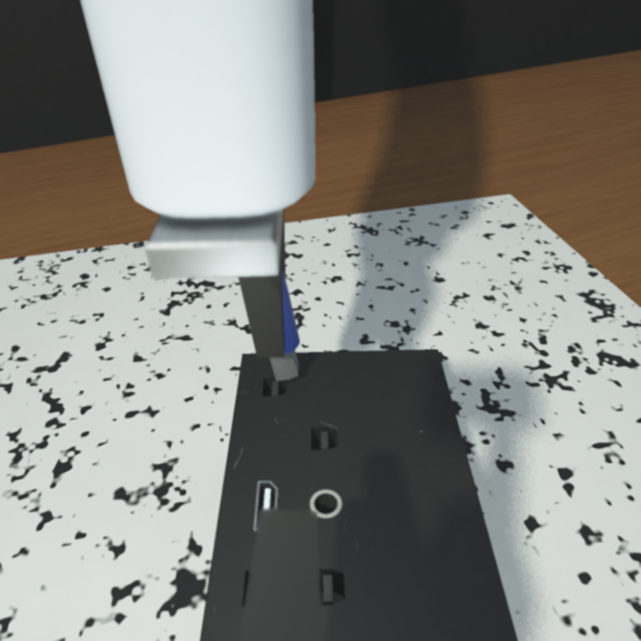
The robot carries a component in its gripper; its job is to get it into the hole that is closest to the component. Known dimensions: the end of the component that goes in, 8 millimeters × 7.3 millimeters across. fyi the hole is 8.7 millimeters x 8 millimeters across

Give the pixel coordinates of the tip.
[287, 371]
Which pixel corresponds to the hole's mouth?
[274, 386]
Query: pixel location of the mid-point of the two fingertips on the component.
[272, 336]
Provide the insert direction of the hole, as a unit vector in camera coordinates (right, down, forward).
[0.03, 0.78, 0.63]
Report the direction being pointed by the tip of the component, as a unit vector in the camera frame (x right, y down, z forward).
[0.16, 0.77, 0.62]
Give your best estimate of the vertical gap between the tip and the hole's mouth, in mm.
7 mm
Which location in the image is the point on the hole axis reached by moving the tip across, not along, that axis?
[273, 372]
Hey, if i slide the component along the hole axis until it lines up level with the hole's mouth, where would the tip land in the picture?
[288, 385]
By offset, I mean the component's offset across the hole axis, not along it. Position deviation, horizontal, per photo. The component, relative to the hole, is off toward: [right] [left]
Right
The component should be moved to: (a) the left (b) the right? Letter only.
a
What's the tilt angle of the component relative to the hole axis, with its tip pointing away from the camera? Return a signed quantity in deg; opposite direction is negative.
-1
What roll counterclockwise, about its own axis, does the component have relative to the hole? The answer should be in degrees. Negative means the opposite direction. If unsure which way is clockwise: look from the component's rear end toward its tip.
0
